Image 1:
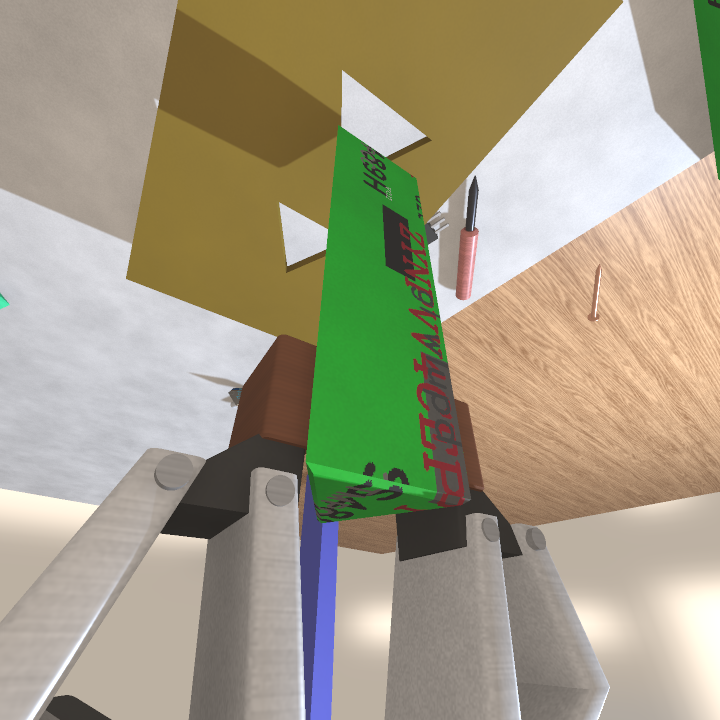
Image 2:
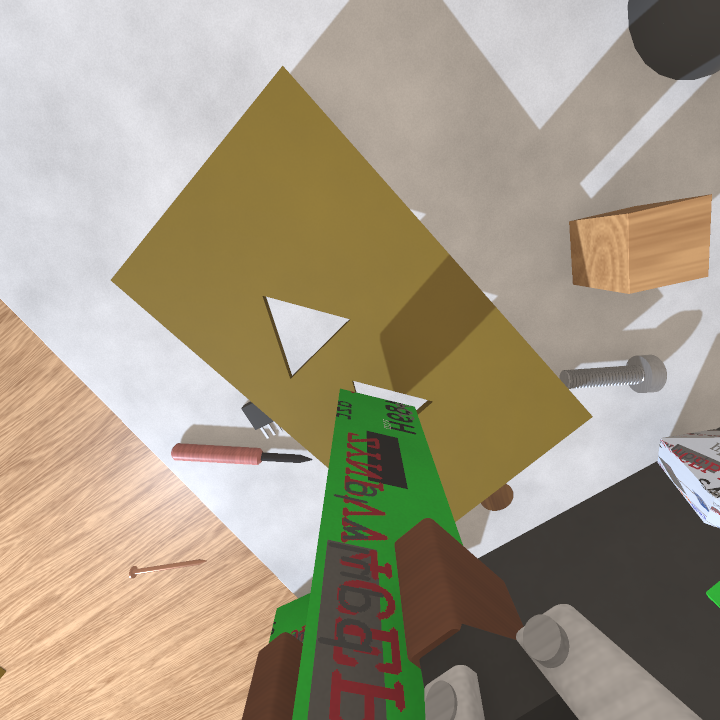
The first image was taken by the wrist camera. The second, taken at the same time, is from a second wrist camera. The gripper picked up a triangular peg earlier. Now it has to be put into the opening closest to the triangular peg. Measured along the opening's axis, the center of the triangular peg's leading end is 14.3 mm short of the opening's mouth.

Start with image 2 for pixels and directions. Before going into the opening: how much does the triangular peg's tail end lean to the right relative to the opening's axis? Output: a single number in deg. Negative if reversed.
0
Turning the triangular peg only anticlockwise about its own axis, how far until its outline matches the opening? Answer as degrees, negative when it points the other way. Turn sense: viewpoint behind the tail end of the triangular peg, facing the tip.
-1
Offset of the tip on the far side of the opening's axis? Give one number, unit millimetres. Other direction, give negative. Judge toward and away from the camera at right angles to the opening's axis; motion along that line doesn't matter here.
-5.7
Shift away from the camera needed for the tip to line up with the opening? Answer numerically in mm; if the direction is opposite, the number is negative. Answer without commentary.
5.7
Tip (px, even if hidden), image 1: [364, 174]
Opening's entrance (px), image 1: [371, 136]
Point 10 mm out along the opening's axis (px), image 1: [371, 147]
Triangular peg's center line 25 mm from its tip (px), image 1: [364, 207]
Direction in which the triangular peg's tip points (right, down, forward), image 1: [0.01, -0.80, 0.60]
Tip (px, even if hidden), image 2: [371, 416]
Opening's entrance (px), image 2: [386, 412]
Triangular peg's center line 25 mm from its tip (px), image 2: [373, 441]
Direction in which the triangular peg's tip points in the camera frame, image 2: [0.00, -0.29, 0.96]
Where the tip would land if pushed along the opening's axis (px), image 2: [370, 404]
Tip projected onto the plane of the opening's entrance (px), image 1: [364, 158]
